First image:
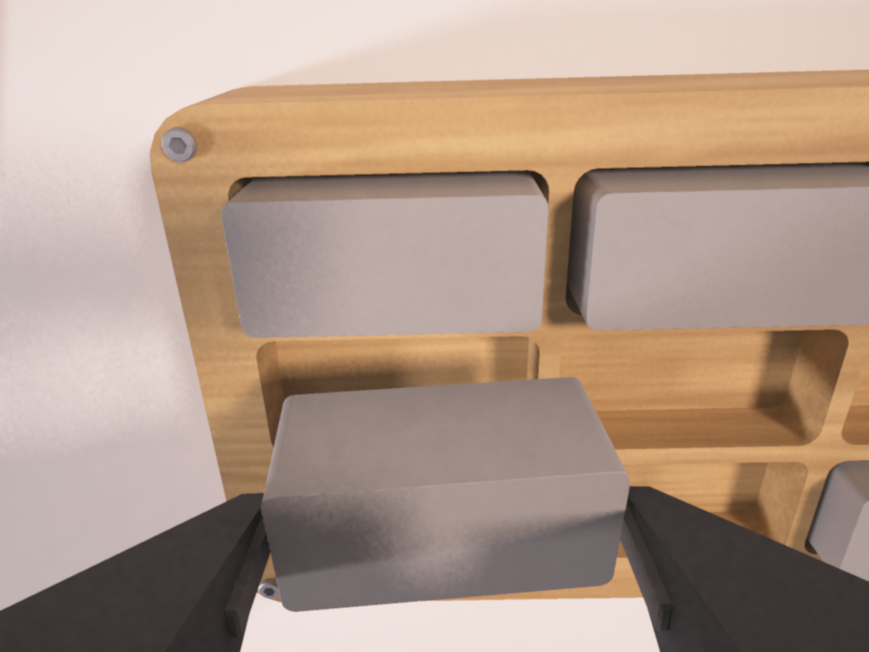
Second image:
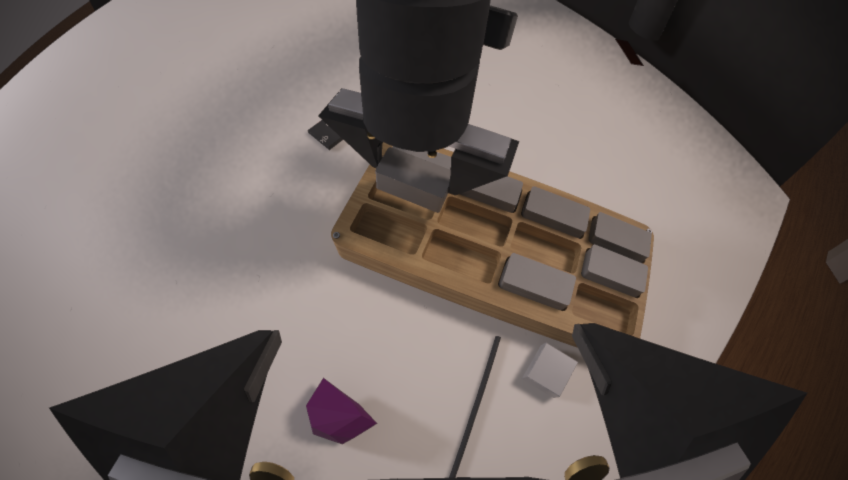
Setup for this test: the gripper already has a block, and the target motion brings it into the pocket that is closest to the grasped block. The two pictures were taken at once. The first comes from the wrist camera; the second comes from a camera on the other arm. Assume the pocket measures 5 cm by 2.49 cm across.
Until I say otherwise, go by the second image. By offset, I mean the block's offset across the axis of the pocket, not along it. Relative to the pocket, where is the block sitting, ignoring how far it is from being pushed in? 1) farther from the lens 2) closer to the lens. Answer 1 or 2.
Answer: 2
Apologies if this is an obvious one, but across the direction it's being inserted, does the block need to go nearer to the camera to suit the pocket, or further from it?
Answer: further
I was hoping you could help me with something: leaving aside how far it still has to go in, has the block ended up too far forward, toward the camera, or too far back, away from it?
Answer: forward
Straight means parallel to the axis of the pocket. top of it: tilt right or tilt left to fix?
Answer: left
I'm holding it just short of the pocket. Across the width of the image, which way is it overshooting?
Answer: To the right.
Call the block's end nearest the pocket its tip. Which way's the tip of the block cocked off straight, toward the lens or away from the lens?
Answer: Away
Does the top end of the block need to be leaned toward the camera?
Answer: No
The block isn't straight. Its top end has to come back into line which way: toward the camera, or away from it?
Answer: away
